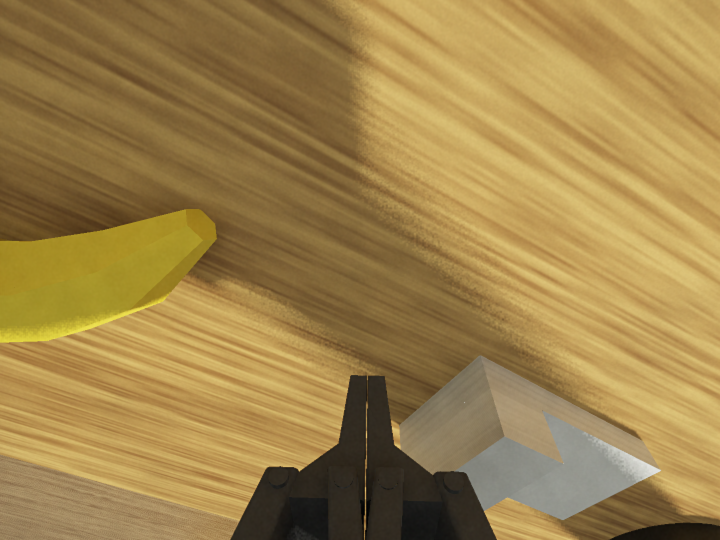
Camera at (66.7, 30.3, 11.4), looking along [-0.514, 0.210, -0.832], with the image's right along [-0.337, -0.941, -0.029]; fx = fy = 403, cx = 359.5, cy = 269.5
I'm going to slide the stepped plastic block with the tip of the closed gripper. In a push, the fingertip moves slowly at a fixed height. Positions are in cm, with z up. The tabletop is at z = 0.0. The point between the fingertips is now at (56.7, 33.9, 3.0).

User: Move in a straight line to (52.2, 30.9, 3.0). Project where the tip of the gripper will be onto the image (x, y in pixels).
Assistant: (487, 462)

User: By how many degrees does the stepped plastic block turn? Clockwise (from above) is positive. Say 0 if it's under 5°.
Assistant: 0
